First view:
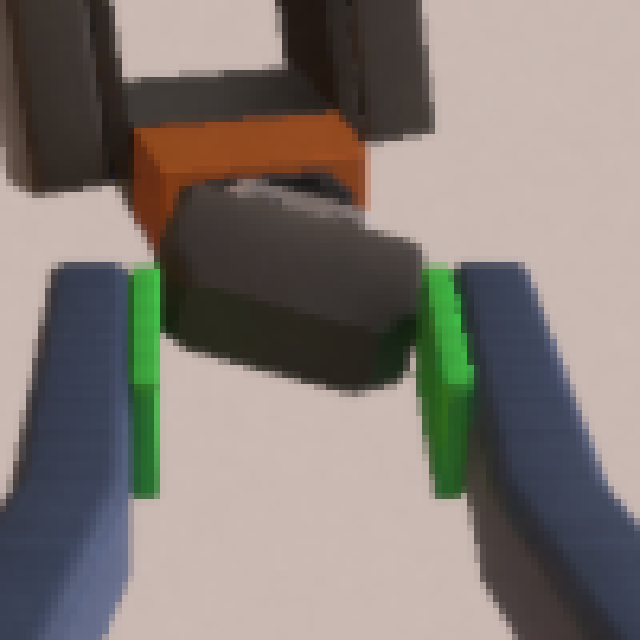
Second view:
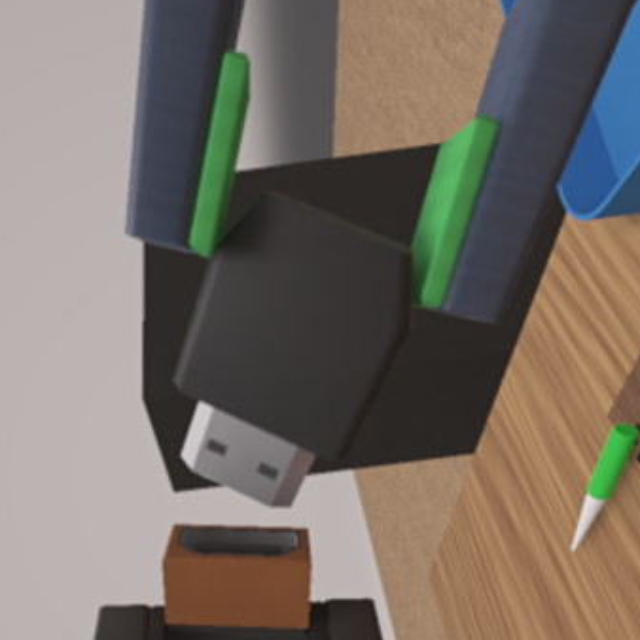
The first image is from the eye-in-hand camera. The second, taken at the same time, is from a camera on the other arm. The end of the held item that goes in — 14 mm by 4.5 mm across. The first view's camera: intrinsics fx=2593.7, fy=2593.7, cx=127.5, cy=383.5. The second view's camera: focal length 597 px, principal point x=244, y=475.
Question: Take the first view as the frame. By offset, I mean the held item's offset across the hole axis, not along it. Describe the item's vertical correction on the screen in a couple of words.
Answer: Move it down

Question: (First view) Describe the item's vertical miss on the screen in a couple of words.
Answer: Too far up

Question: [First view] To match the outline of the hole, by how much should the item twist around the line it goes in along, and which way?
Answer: Anticlockwise, 14°.

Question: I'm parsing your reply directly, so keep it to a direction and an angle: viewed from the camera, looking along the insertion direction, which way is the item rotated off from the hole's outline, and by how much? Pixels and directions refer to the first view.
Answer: clockwise 14°

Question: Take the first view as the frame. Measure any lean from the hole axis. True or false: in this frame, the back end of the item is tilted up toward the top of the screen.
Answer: True

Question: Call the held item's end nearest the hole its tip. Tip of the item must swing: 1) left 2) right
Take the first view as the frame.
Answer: 1
